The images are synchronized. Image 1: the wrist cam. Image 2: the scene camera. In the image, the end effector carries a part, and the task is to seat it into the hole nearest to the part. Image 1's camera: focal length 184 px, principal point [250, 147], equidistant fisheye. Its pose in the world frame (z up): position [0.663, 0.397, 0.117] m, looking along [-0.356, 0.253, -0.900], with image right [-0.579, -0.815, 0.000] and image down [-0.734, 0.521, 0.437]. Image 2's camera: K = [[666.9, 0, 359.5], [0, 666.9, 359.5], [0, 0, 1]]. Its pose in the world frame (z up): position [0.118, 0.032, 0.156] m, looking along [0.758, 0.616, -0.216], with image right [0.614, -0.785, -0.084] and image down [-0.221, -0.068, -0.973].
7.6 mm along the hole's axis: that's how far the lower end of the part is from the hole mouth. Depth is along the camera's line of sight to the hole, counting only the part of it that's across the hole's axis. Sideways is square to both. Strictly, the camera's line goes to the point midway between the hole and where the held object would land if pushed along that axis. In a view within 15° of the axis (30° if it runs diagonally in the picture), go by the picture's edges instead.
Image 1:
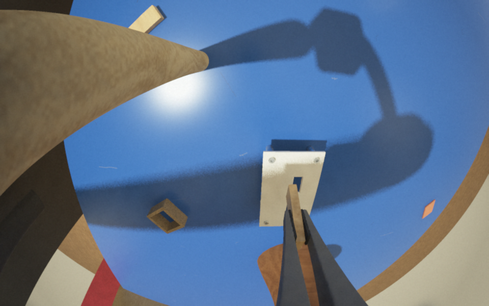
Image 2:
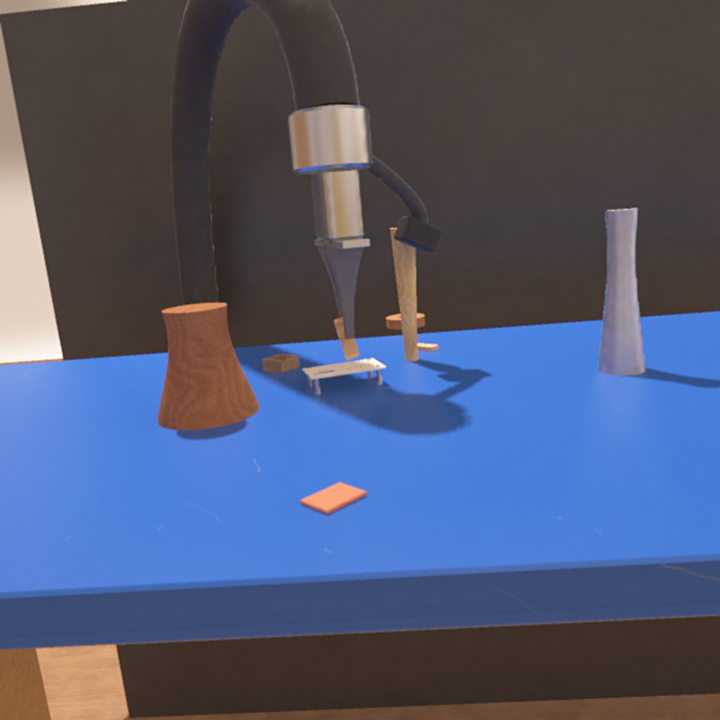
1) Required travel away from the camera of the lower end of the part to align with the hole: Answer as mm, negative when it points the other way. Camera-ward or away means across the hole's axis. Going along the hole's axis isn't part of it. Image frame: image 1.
3.8
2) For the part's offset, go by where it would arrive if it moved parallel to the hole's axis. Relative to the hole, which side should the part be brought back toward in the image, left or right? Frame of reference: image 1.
Right
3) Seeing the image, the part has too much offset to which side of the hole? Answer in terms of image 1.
The left
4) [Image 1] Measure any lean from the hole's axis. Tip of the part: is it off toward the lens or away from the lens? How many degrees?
Toward the lens, 11°
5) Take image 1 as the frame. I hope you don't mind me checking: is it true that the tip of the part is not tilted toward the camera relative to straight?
No
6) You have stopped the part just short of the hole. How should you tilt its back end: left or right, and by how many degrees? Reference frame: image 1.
Right, 6°
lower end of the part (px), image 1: [291, 190]
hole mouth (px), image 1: [296, 185]
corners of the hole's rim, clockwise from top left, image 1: [294, 177], [302, 177], [299, 192], [291, 193]
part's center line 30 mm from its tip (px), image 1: [296, 231]
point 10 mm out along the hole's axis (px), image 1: [299, 194]
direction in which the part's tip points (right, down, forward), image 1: [0.04, -0.62, 0.79]
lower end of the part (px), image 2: [353, 357]
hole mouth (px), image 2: [353, 367]
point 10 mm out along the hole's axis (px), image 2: [352, 356]
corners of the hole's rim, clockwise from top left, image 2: [345, 367], [359, 365], [361, 366], [347, 368]
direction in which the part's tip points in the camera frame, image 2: [0.30, 0.93, 0.23]
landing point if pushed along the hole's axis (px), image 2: [353, 365]
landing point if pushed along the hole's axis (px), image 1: [289, 183]
